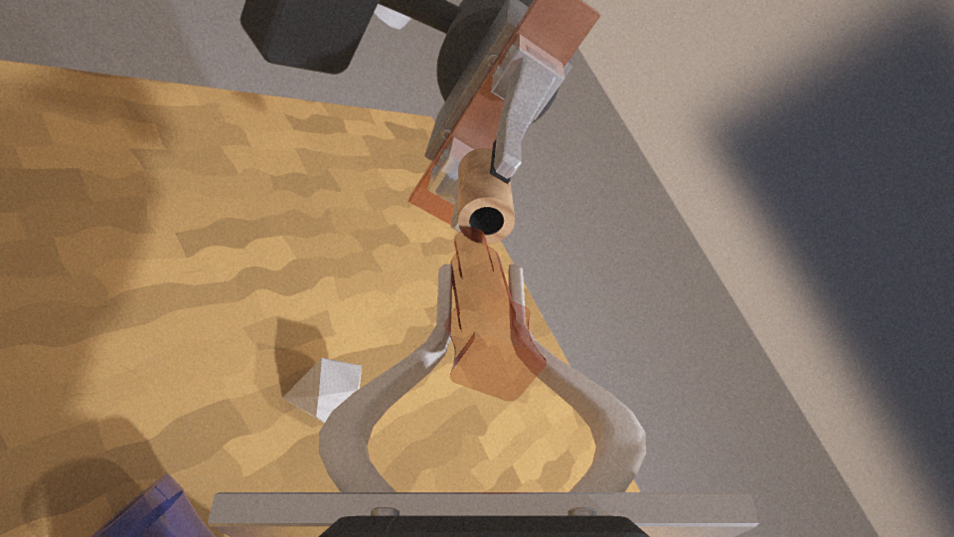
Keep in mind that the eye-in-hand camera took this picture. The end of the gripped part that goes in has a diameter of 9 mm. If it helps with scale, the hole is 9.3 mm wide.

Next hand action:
Tilt the gripped part's back end 6° to the left and 7° further from the camera, pivoting on its leading end. Shift the gripped part 5 mm to the right and 6 mm nearer to the camera. Then guide it straight in.

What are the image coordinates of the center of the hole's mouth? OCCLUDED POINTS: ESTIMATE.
(486, 221)

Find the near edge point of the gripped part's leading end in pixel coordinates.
(468, 227)

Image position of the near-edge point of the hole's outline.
(486, 207)

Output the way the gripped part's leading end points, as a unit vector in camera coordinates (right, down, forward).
[-0.12, -0.54, 0.83]

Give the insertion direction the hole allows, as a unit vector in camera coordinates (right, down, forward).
[-0.02, -0.65, 0.76]

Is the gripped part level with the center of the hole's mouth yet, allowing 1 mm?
Yes

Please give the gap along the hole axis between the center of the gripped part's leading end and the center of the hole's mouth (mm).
1 mm

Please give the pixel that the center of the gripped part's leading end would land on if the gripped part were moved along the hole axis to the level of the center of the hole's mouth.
(469, 238)

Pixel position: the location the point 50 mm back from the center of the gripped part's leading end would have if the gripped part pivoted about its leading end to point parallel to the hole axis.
(474, 381)

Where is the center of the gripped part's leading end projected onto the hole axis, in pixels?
(486, 223)
